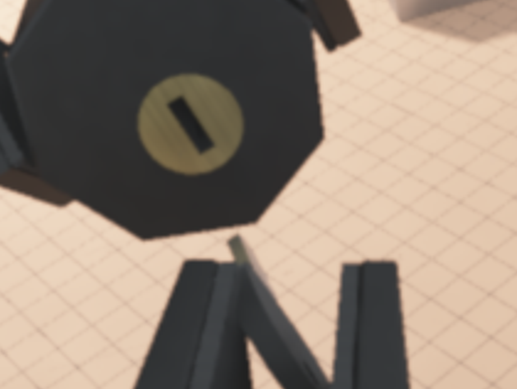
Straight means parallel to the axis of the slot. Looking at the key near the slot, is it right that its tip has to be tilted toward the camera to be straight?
Yes
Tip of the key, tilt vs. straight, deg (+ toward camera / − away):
-2°
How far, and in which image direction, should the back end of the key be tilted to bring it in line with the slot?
5° to the left
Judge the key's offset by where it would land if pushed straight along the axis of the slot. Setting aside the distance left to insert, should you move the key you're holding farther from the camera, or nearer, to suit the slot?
Nearer
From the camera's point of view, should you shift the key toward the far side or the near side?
The near side
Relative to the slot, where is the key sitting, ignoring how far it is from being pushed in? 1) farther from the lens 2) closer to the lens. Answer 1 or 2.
1
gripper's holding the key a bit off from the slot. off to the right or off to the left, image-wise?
to the right
